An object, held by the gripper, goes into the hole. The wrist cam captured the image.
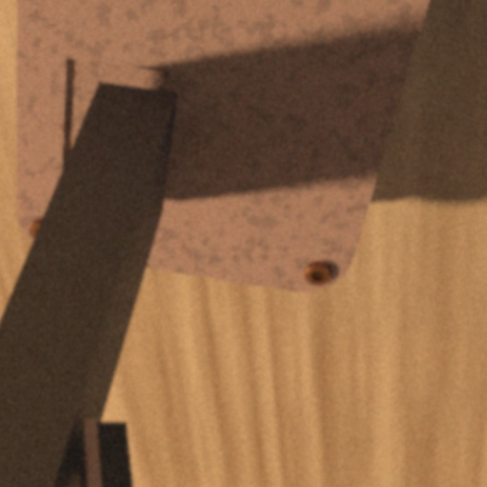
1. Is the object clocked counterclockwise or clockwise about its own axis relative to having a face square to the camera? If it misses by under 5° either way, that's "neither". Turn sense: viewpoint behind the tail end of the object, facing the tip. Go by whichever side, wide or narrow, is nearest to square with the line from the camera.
Counterclockwise
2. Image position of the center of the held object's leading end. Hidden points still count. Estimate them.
(132, 148)
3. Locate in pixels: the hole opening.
(113, 138)
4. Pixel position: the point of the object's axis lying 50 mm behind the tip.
(70, 326)
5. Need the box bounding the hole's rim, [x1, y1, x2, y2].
[66, 62, 167, 207]
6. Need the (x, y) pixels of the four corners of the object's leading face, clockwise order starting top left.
(99, 81), (177, 92), (163, 210), (91, 199)
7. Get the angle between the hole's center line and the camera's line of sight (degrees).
32°
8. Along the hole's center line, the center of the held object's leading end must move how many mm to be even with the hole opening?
2 mm
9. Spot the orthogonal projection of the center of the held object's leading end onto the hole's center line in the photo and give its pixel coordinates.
(111, 145)
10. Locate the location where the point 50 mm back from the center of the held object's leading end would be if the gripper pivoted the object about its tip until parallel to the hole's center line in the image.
(71, 325)
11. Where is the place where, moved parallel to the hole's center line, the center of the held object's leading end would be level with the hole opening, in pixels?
(134, 141)
